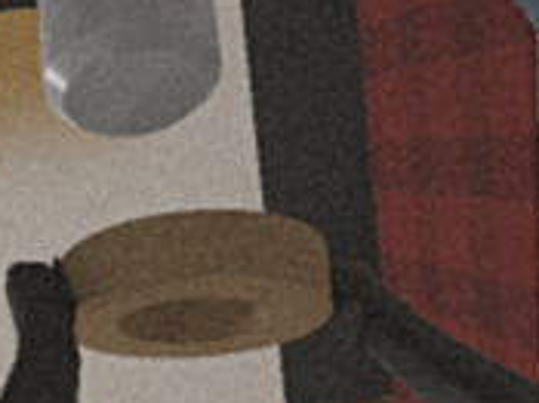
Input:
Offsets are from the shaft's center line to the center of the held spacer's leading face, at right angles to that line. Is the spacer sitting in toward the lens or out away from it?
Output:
out
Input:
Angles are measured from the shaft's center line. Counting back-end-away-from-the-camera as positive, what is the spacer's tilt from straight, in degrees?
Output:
7 degrees
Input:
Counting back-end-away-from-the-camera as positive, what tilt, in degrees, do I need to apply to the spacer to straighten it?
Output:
-7 degrees
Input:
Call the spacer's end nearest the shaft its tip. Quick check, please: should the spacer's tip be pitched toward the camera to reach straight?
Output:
No
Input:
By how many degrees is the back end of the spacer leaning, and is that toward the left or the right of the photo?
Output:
2°, toward the left.
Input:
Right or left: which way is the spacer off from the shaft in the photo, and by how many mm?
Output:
Right, 4.2 mm
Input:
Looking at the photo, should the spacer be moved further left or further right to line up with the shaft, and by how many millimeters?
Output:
Further left, 4.2 mm
